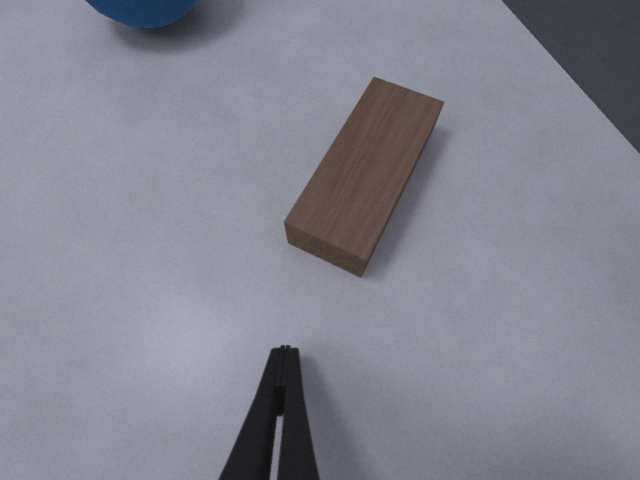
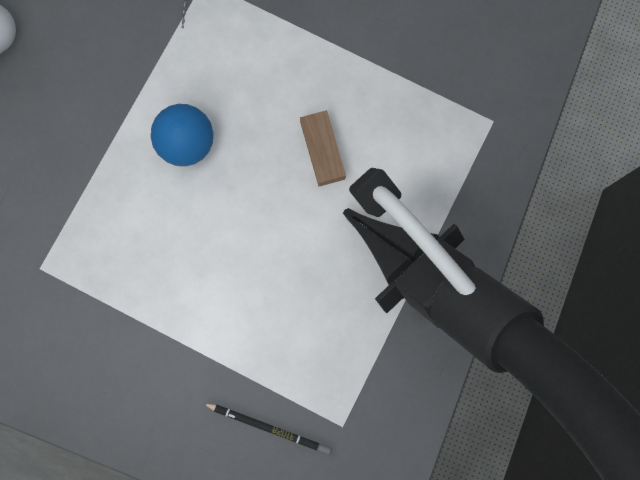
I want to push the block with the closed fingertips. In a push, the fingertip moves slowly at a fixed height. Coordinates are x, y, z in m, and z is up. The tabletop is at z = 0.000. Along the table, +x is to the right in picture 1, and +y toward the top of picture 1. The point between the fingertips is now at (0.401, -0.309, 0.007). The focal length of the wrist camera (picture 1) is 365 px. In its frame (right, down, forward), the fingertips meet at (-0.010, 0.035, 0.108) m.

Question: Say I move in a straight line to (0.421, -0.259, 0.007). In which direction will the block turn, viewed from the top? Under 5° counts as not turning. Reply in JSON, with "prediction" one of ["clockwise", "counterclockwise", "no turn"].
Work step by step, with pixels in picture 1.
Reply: The push goes from (286, 359) to (349, 211).
In picture 1, it goes mostly up.
The center of mass is at (367, 171).
The push's line passes through the center of mass.
Pushing up, through the center of mass, slides it with almost no turn.
Answer: {"prediction": "no turn"}

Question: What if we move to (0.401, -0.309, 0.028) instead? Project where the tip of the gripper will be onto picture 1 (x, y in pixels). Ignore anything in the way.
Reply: (278, 349)

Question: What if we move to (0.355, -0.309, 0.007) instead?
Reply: (132, 359)
